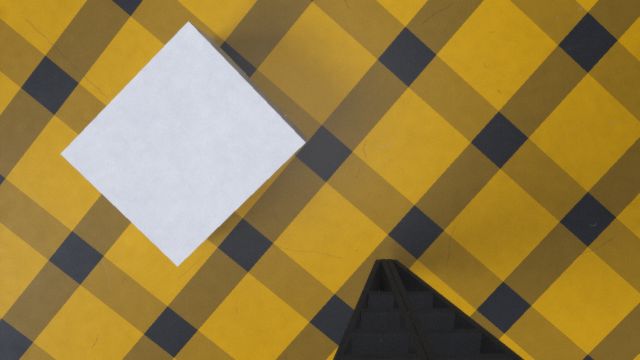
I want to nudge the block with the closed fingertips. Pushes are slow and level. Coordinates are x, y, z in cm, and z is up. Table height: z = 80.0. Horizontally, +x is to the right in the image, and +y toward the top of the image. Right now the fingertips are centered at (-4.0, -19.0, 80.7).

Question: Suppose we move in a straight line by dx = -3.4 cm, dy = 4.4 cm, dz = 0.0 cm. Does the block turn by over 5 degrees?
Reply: Yes.

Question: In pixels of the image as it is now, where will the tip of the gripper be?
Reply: (273, 134)

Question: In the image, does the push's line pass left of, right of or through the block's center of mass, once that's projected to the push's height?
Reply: Right of it

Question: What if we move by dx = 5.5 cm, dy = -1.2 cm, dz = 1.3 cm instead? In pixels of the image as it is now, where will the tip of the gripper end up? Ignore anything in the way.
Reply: (581, 331)

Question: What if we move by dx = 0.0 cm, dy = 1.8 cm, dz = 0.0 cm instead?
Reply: (386, 219)

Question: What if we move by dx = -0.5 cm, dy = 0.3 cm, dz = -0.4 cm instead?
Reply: (368, 261)

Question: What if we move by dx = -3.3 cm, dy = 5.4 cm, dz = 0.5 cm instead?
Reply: (275, 99)
